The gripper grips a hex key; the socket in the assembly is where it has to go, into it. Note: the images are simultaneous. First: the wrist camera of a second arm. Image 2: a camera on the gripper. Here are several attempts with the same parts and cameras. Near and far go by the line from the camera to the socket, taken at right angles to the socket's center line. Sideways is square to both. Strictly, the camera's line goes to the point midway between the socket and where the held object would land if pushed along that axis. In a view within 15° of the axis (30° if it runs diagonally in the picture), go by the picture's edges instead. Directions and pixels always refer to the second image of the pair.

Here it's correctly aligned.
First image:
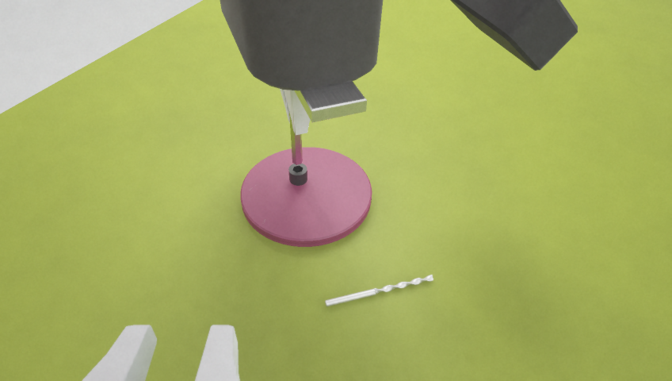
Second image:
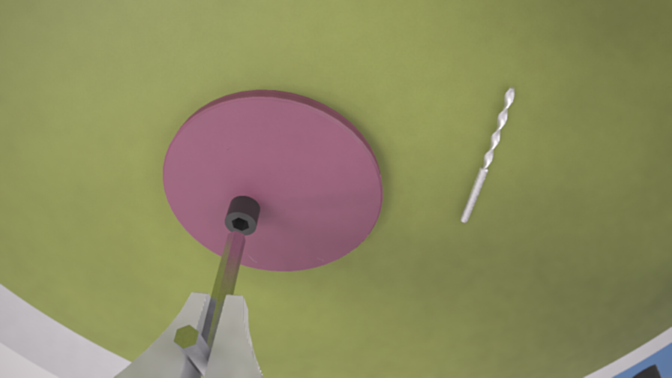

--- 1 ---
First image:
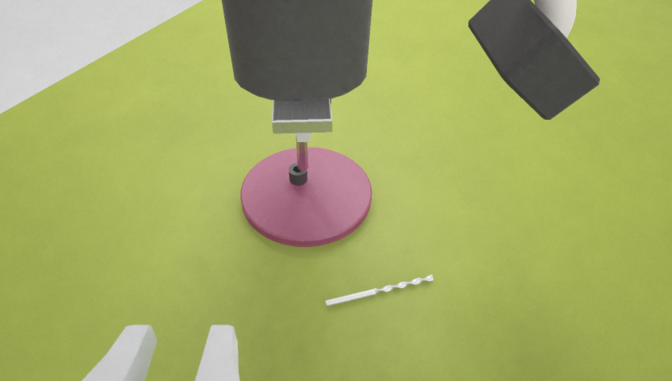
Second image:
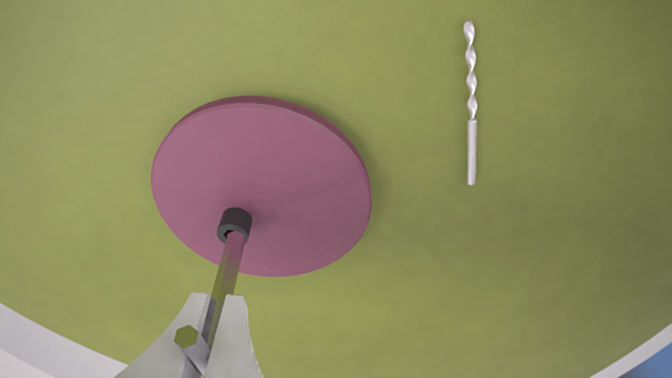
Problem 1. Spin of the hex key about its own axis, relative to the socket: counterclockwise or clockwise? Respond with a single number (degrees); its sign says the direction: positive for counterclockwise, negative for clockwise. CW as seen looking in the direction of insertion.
-16.5
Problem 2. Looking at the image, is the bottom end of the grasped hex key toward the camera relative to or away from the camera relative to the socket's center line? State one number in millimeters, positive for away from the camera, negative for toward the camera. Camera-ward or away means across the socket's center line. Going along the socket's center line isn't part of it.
-3.9
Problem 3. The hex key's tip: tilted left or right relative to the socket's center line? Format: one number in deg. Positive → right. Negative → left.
0.0
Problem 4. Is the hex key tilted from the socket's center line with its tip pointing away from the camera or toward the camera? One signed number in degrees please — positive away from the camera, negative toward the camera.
0.0
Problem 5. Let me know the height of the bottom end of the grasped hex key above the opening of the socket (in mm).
3.0 mm

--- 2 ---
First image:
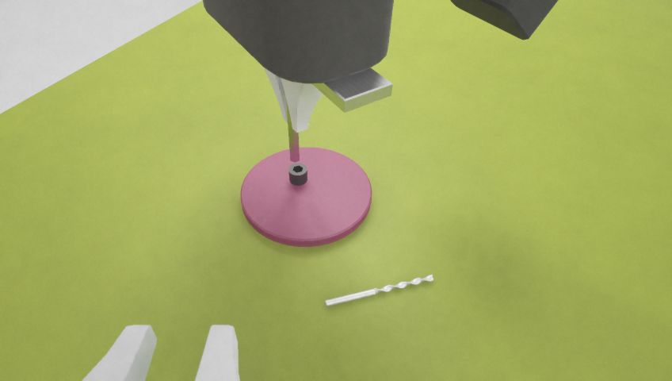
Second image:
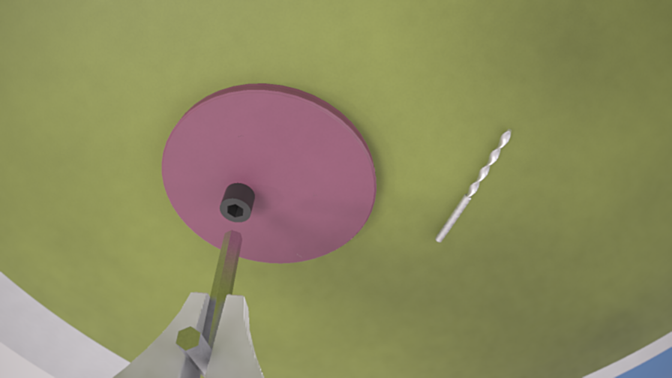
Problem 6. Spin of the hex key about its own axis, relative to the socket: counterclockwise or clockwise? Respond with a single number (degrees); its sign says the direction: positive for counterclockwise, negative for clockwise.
12.6
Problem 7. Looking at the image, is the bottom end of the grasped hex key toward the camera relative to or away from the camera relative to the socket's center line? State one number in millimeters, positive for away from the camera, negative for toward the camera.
1.6
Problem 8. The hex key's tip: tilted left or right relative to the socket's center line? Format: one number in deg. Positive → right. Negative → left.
-2.1
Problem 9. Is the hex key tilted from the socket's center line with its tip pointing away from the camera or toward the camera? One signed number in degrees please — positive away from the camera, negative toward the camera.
-0.1
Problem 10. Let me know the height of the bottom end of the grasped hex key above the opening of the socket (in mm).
9.6 mm
